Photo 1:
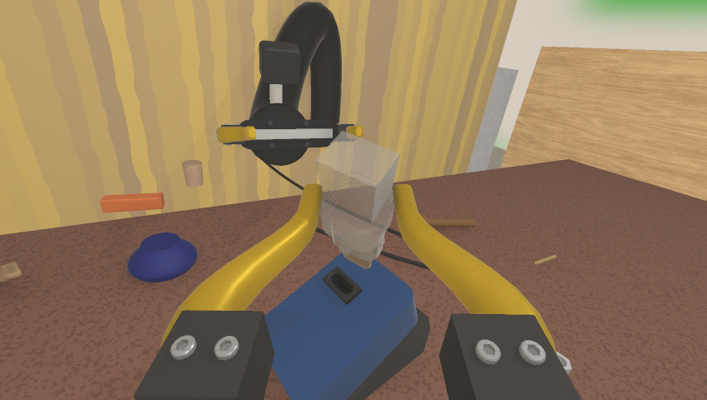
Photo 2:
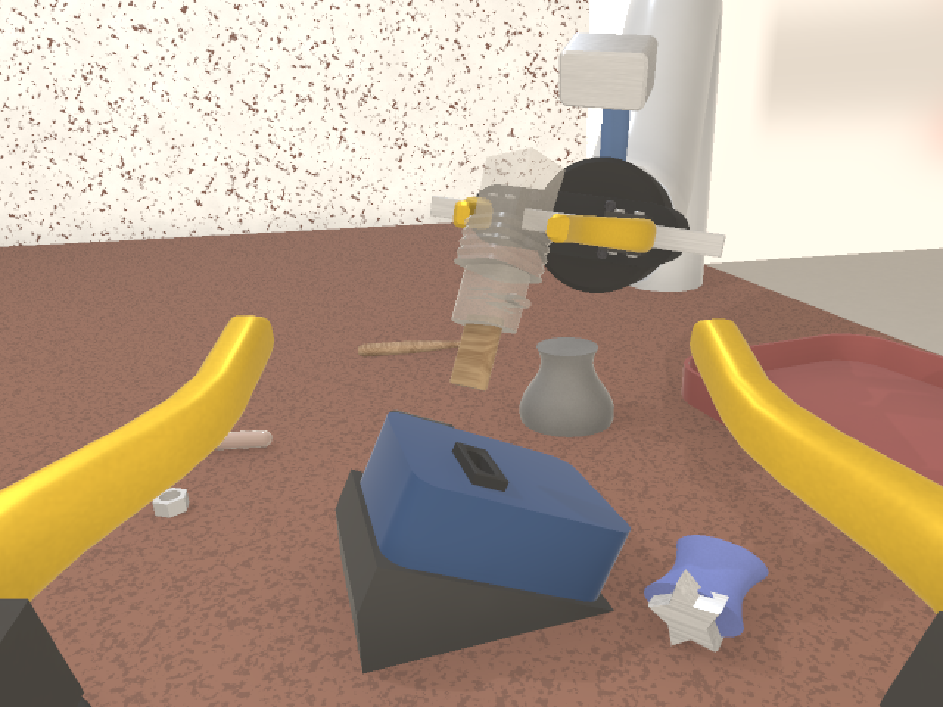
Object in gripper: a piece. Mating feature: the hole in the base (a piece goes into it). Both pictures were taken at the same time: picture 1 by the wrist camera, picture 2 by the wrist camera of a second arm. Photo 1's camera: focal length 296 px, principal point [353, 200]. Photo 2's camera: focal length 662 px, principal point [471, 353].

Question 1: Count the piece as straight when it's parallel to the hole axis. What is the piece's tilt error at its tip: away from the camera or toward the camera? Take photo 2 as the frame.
The tip is off by 15° toward the camera.

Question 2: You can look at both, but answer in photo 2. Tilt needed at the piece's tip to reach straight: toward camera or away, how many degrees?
Away, 15°

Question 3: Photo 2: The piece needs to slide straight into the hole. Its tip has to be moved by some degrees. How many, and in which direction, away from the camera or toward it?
15 degrees, away from the camera.

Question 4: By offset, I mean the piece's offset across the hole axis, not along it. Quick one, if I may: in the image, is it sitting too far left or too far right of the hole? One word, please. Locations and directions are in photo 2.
left

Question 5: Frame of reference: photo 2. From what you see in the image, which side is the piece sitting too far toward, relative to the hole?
The left

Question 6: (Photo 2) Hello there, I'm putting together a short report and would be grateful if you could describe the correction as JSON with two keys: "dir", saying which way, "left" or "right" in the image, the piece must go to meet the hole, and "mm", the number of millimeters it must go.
{"dir": "right", "mm": 13.6}

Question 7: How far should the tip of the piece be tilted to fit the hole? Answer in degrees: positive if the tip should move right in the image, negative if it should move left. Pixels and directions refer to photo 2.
-9°

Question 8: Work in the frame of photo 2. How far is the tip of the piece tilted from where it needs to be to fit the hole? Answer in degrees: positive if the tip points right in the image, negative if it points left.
+9°

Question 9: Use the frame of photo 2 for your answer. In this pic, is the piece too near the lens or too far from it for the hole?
Too far

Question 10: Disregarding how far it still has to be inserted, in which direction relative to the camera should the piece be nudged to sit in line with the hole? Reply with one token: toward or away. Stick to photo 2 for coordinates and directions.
toward
